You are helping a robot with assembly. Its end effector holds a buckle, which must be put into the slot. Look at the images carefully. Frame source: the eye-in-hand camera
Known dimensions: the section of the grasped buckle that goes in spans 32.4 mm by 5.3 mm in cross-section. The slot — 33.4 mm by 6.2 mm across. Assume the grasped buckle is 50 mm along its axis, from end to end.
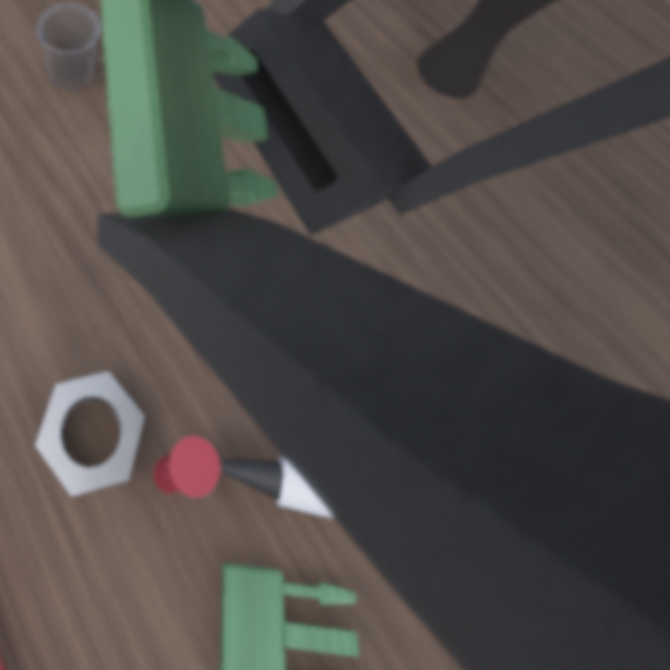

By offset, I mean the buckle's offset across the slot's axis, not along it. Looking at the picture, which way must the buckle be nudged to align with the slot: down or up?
Up

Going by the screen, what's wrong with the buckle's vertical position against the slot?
It's low

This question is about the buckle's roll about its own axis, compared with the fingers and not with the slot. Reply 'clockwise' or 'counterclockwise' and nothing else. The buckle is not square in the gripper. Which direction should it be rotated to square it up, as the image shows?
clockwise

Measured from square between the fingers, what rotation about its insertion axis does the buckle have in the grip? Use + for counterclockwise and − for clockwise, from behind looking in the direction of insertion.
12°

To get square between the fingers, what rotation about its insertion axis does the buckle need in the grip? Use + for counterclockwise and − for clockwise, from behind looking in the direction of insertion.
-12°

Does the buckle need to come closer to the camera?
Yes.

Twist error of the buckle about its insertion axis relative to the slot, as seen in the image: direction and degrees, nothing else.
clockwise 22°

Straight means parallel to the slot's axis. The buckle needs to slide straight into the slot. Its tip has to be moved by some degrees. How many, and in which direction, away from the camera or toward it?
8 degrees, toward the camera.

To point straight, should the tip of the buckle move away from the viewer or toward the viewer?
toward

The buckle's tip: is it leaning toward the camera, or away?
away

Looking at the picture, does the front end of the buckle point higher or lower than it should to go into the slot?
lower

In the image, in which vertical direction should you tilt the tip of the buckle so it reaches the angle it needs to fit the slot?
Up
